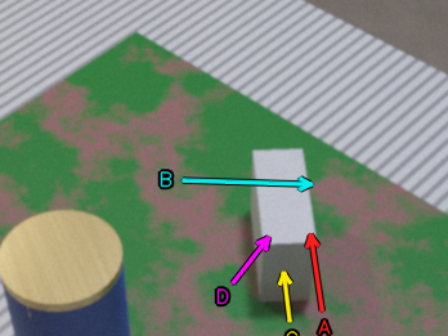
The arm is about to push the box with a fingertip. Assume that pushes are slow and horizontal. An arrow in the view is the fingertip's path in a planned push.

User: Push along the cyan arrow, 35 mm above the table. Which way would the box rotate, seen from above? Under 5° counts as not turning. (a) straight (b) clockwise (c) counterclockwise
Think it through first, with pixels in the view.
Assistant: The push goes from (183, 180) to (310, 184).
In the view, it goes mostly right.
The center of mass is at (281, 224). Projected to the push's height, it's at (282, 213).
The push's line passes above the center of mass.
Pushing right, above the center of mass, turns it clockwise.
Answer: b
